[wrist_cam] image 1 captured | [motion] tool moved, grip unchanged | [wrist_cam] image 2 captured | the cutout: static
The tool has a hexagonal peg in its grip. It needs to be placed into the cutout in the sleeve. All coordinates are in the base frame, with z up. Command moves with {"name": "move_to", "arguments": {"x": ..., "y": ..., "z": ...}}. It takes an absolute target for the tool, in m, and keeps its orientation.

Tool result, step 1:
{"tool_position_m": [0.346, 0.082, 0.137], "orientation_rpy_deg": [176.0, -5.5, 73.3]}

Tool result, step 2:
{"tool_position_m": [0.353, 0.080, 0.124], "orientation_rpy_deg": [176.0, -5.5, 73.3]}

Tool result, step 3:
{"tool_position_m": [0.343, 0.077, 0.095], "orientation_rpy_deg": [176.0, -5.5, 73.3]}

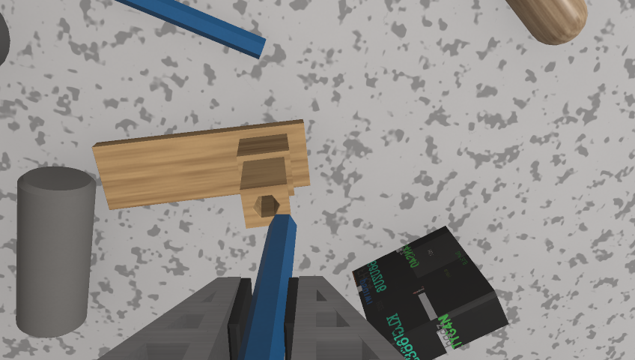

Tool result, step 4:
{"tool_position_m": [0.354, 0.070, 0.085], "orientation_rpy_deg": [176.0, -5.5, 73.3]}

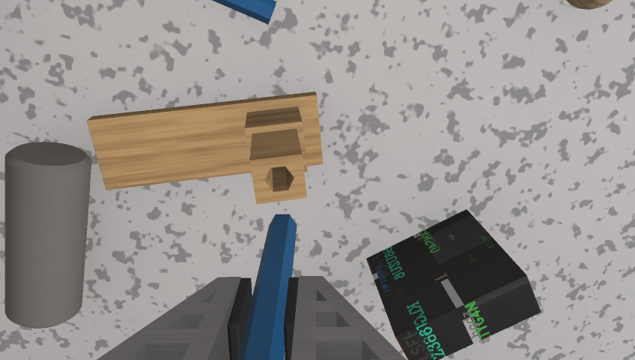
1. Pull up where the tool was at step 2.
[0.353, 0.080, 0.124]
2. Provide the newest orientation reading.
[176.0, -5.5, 73.3]
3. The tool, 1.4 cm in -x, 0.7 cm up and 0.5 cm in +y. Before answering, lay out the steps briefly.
Now at [0.354, 0.070, 0.085]
Move by [-0.014, 0.005, 0.007]
x: 0.354 - 0.014 = 0.340
y: 0.070 + 0.005 = 0.075
z: 0.085 + 0.007 = 0.092
Answer: {"name": "move_to", "arguments": {"x": 0.340, "y": 0.075, "z": 0.092}}
